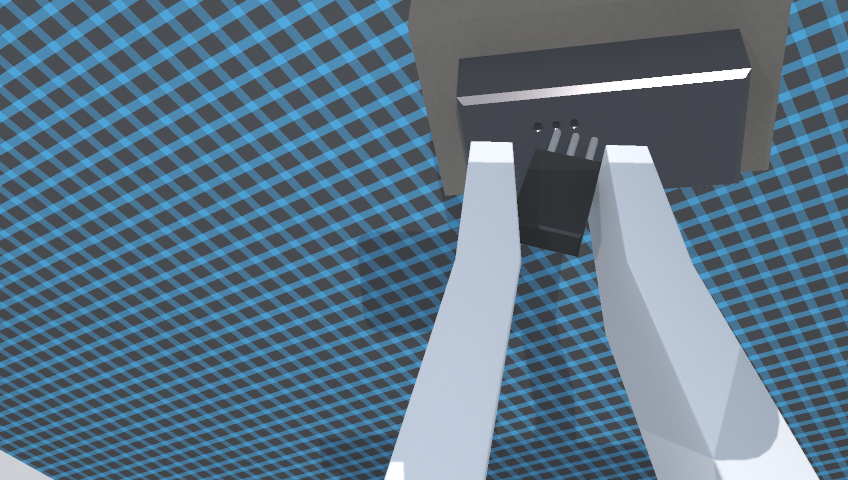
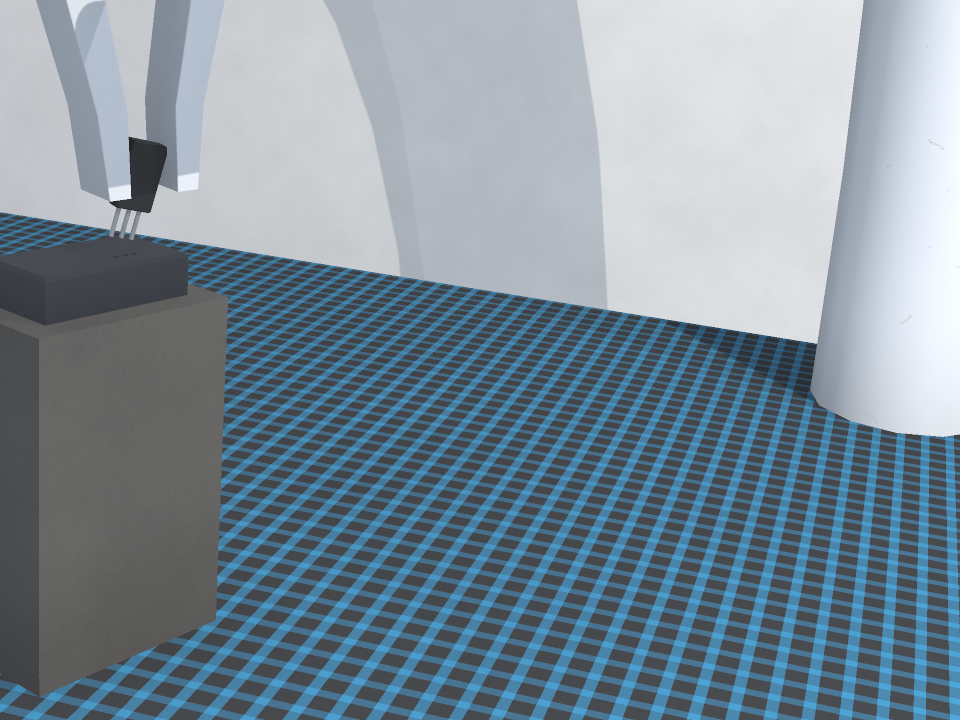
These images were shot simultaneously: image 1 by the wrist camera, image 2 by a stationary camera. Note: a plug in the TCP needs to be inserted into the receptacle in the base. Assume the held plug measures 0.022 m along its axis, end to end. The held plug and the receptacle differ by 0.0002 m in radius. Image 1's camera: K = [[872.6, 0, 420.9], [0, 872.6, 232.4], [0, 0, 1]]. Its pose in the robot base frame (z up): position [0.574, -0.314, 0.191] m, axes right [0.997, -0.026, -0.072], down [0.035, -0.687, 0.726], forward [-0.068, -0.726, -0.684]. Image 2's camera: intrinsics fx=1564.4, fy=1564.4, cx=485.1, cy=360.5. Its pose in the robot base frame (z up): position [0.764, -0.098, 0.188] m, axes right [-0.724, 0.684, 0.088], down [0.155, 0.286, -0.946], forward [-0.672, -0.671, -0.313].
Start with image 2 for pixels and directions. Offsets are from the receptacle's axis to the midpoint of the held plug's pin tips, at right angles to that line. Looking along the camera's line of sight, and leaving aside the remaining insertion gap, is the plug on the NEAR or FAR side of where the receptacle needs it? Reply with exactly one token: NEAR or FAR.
NEAR
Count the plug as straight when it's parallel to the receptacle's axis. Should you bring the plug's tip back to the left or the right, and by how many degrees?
The right, 14°
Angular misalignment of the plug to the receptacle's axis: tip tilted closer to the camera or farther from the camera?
Closer
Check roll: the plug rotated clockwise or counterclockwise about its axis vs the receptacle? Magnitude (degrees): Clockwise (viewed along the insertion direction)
Clockwise, 12°
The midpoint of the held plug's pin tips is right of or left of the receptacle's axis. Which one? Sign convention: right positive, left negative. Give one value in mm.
-0.9
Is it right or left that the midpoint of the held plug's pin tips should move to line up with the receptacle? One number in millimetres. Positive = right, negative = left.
0.9
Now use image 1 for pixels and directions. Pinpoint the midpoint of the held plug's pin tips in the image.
(576,136)
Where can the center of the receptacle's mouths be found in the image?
(556,125)
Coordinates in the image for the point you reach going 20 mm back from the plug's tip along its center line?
(547,228)
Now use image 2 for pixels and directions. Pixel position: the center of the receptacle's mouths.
(124,255)
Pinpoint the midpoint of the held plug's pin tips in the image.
(121,237)
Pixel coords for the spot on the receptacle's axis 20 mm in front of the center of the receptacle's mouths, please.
(126,166)
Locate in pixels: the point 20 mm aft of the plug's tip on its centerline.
(145,151)
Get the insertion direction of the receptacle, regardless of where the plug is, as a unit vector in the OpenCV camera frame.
[-0.09, 0.95, 0.31]
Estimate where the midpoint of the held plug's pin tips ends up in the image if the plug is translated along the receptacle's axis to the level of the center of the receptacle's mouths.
(120,258)
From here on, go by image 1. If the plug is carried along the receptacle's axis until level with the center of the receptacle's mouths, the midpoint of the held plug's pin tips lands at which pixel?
(574,113)
